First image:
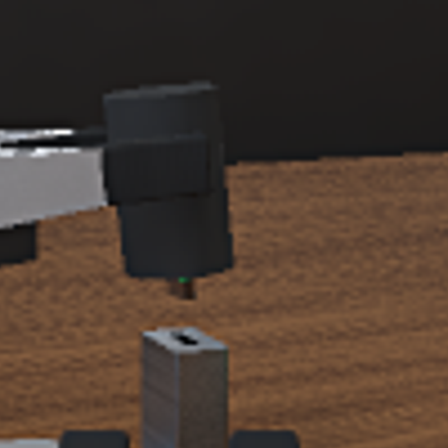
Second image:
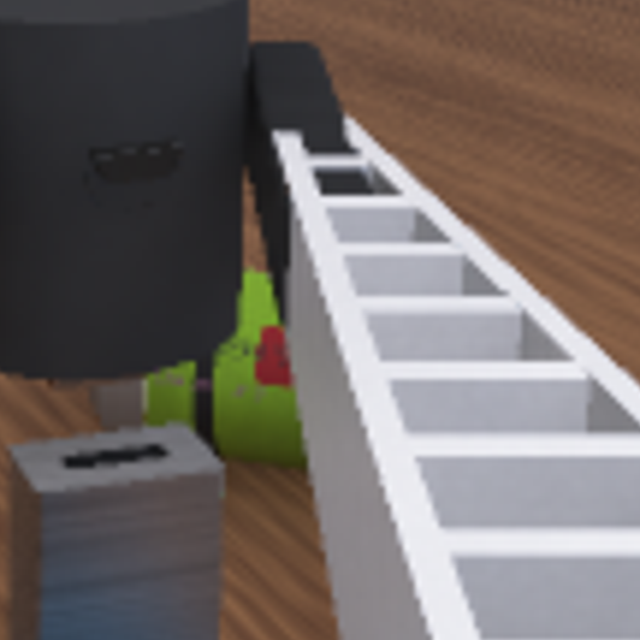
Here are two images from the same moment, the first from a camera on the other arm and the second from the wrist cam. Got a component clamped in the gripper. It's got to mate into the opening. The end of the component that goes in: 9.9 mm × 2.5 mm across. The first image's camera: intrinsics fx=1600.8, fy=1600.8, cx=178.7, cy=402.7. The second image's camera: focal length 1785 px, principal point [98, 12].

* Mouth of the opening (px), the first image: [184, 339]
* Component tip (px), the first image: [182, 296]
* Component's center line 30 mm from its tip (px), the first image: [164, 133]
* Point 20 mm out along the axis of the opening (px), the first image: [185, 232]
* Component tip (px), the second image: [98, 379]
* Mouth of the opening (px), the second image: [115, 456]
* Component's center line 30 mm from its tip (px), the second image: [98, 72]
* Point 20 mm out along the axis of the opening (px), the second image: [118, 251]
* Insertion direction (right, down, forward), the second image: [-0.01, 0.98, 0.19]
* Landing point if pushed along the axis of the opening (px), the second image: [97, 458]
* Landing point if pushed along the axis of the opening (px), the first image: [181, 337]
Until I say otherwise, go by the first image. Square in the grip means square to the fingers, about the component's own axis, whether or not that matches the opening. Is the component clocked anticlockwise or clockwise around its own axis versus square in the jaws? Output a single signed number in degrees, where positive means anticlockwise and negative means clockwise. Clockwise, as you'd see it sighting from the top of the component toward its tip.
+17.4
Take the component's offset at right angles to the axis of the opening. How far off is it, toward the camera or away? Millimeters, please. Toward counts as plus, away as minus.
-2 mm
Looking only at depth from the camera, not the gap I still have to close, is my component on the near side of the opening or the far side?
It's on the far side.
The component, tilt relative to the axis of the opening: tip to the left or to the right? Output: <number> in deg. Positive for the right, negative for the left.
+6.7
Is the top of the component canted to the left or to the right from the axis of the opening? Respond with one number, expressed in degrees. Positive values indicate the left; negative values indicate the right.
+6.7
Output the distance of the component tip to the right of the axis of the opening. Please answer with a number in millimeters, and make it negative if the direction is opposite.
-1
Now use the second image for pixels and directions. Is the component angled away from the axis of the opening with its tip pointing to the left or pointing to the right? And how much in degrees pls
Right, 0.6°
